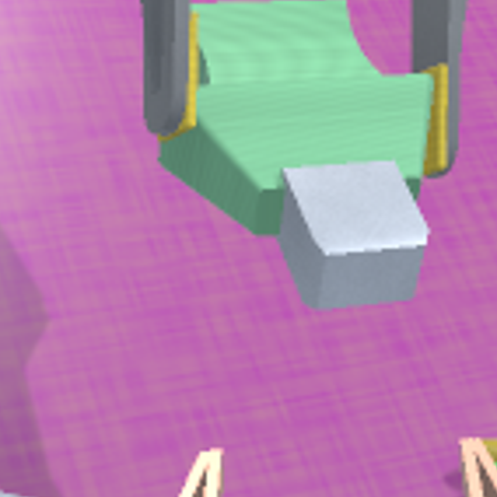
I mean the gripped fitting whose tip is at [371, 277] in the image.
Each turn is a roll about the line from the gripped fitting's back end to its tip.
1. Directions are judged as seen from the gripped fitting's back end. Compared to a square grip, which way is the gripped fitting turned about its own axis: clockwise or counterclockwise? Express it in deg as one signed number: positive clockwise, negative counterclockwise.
15.9
